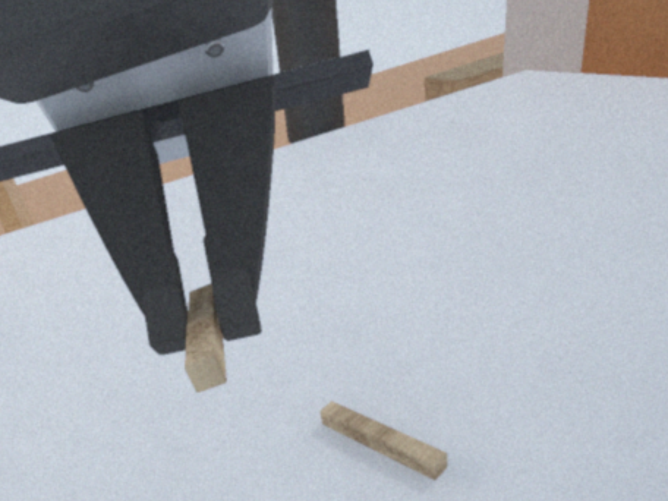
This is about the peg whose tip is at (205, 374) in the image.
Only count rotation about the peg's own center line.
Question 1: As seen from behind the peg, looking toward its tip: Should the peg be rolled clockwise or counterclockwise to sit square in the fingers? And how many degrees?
counterclockwise, 9°
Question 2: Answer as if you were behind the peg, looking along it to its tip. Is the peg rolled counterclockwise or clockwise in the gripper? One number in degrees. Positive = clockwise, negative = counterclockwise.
9
